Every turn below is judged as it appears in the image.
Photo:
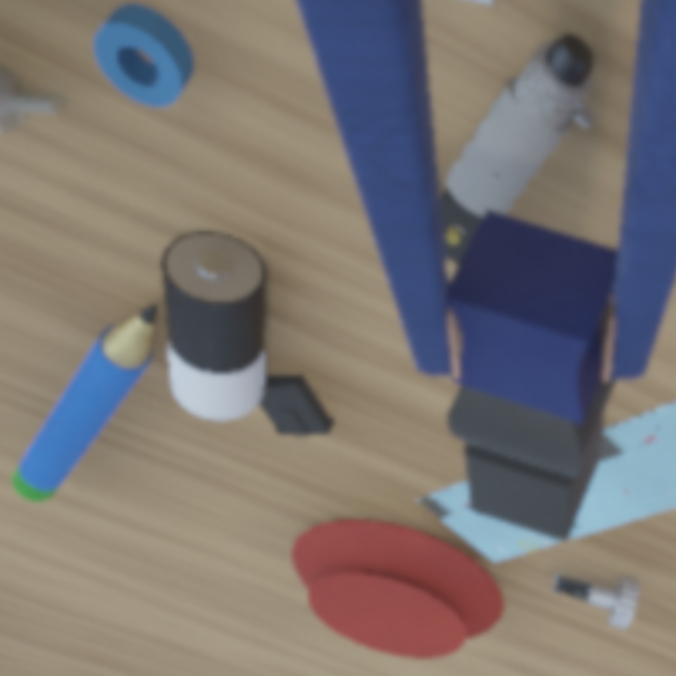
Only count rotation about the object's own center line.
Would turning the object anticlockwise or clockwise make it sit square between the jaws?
anticlockwise
